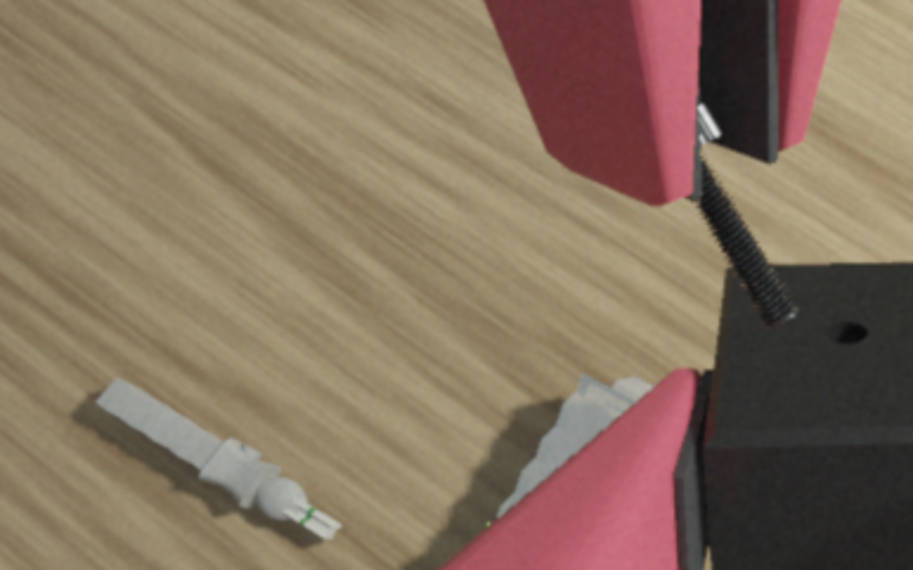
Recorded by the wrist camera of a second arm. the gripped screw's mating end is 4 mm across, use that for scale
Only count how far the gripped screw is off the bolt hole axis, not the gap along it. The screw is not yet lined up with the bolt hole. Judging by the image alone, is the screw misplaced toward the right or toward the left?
Toward the left

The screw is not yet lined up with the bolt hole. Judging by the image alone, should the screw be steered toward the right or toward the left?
Toward the right

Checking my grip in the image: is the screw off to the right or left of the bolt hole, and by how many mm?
Left, 7 mm

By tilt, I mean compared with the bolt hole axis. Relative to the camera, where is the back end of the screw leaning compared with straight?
Away from the camera

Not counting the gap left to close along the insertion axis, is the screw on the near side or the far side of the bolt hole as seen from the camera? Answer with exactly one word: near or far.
near

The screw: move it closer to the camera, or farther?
Farther

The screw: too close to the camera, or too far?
Too close

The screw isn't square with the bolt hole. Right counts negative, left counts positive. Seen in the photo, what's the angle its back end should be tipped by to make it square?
-29.7°

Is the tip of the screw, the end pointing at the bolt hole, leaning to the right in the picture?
Yes
